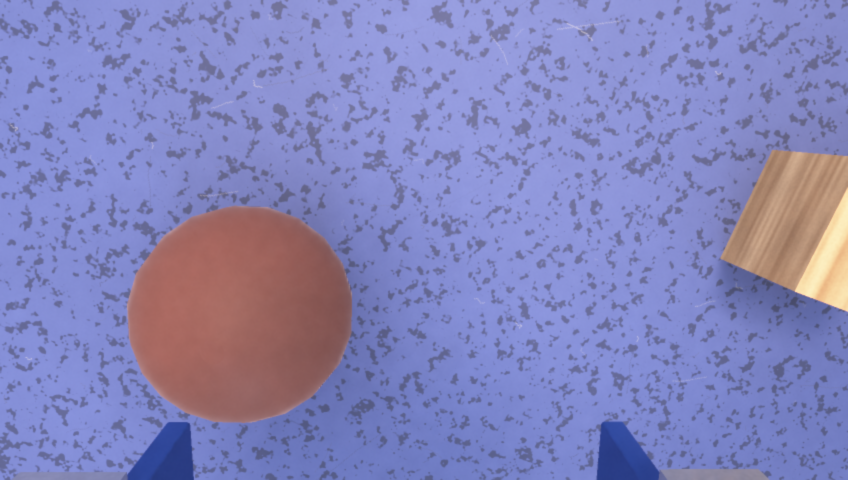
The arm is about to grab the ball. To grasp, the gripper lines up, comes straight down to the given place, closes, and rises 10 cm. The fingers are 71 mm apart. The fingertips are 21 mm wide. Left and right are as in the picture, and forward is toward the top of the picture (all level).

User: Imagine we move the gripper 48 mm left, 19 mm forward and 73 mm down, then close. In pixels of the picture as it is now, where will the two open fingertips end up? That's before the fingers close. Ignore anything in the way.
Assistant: [108, 266] and [357, 268]

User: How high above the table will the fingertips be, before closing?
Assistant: 37 mm

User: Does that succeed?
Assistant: Yes.

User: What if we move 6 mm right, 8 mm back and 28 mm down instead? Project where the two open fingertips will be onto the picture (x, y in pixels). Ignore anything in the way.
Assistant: [266, 431] and [578, 430]
